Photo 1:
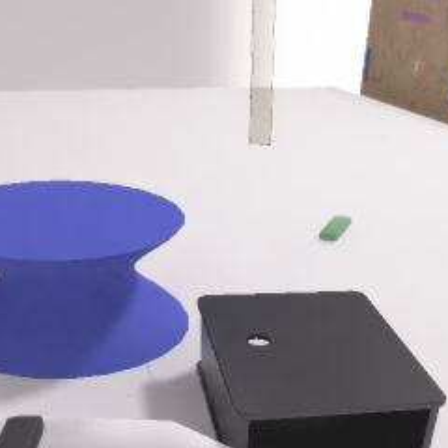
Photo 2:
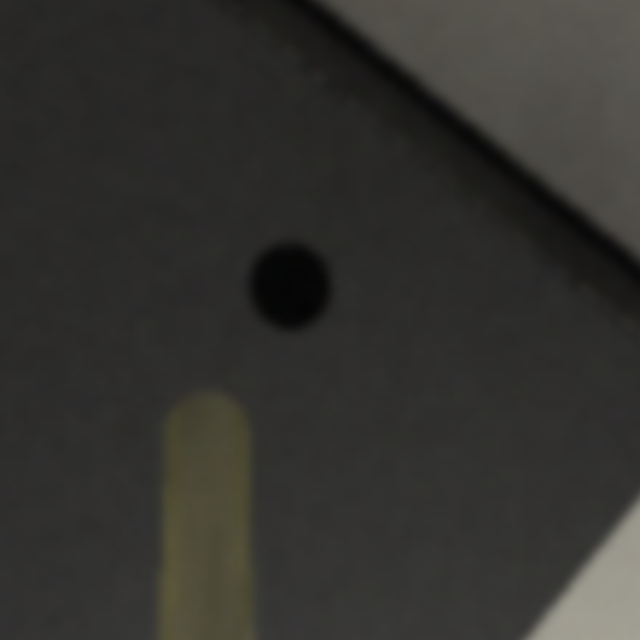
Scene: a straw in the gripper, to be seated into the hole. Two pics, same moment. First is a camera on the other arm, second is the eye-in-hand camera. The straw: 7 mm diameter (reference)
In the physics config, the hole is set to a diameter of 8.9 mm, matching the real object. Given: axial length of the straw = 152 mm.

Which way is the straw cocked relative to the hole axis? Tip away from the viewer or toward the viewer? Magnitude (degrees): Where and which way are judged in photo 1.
9 degrees toward
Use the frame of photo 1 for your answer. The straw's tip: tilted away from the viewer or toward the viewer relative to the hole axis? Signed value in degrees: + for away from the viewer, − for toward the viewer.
-9
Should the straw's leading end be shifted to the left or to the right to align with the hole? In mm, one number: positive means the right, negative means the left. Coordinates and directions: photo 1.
+3.2
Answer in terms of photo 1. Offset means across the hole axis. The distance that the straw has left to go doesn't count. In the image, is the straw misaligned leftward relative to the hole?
Yes
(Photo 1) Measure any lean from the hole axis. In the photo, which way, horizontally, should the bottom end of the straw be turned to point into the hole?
Left
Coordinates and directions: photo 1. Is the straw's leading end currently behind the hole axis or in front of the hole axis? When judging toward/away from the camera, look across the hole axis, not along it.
in front
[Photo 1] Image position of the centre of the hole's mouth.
(258, 339)
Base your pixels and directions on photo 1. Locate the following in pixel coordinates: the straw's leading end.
(260, 144)
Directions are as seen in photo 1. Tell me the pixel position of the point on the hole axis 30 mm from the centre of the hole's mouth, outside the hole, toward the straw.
(263, 261)
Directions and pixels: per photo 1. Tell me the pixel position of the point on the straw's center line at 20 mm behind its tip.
(262, 71)
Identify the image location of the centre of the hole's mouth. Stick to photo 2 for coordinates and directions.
(290, 287)
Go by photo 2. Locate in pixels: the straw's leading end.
(207, 433)
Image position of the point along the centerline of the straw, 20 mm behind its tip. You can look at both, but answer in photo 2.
(206, 528)
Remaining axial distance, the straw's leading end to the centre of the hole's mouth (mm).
68.7 mm
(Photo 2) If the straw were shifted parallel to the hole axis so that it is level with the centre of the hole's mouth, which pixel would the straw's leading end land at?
(293, 240)
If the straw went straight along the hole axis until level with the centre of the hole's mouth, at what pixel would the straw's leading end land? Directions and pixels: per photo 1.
(249, 343)
